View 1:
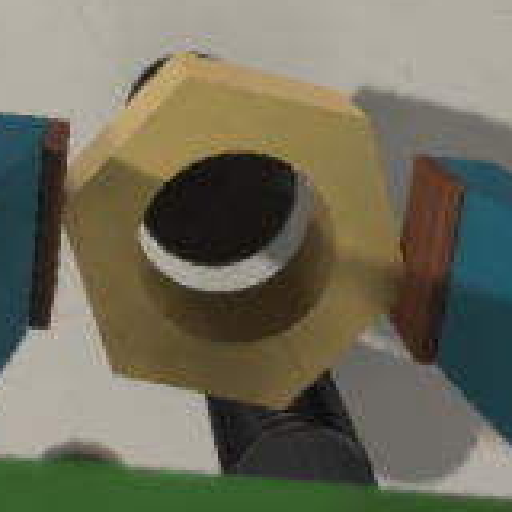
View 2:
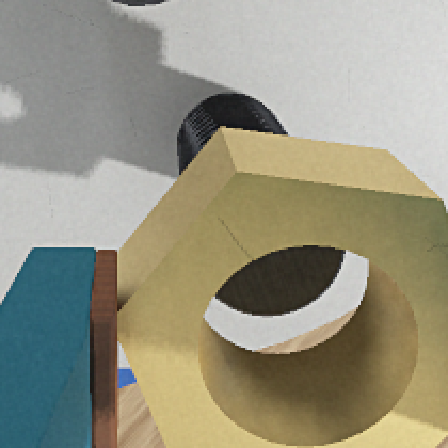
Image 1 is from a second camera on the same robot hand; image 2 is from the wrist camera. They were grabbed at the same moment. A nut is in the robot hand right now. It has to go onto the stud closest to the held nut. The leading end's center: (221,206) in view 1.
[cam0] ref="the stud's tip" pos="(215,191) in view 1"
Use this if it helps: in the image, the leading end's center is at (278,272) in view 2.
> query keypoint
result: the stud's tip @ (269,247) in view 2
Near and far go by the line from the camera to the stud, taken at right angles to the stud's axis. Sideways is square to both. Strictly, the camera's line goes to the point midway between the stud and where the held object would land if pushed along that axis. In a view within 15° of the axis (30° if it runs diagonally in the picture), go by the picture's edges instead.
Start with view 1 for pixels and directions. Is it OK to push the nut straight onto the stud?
Yes. It's lined up and straight, so slide it straight on.
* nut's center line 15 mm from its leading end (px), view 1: (233,237)
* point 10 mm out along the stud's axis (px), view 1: (222,209)
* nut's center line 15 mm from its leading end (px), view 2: (298,325)
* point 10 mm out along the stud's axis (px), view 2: (279,276)
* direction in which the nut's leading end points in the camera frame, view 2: [0.02, -0.19, 0.98]
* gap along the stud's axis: 9 mm
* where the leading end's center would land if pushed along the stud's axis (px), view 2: (268,247)
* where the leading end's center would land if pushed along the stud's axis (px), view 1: (216,191)
